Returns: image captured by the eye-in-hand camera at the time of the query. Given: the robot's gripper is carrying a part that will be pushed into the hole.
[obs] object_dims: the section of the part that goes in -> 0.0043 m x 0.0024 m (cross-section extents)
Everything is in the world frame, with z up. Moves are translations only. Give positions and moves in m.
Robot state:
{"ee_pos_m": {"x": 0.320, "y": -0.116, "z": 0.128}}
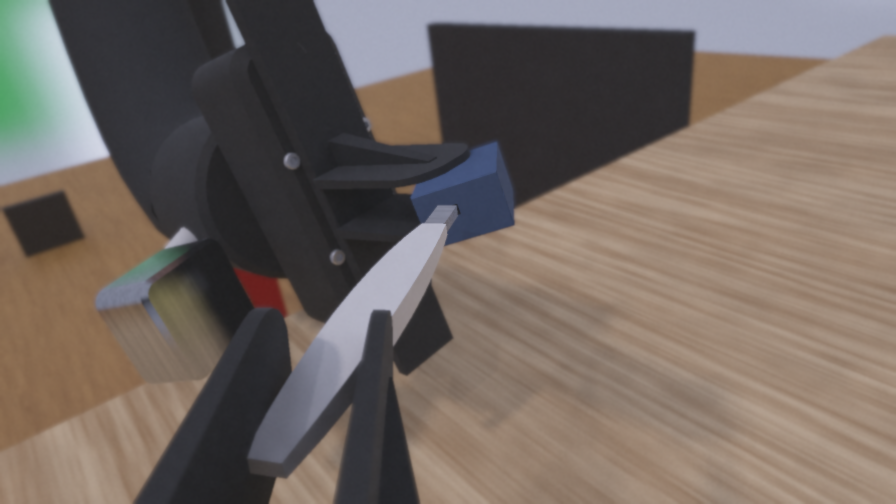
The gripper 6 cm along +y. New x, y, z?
{"x": 0.320, "y": -0.056, "z": 0.128}
